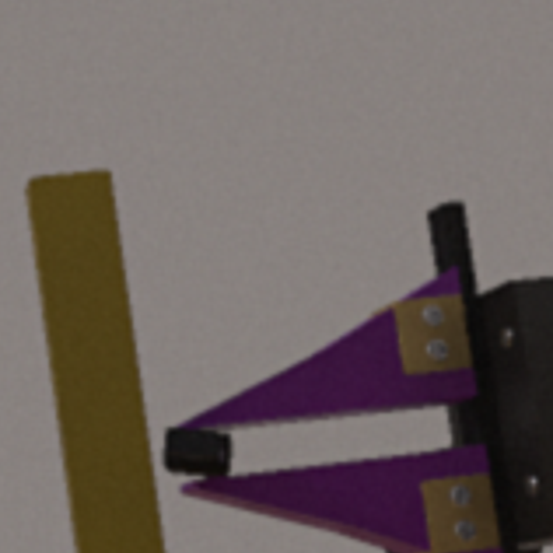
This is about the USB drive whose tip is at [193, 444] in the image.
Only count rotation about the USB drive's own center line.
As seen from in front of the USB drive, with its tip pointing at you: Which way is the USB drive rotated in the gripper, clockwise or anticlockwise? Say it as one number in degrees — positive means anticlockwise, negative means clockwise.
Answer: -15
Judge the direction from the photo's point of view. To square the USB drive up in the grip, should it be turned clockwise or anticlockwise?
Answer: Anticlockwise
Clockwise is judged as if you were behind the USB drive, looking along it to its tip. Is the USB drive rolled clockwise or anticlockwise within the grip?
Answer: Anticlockwise
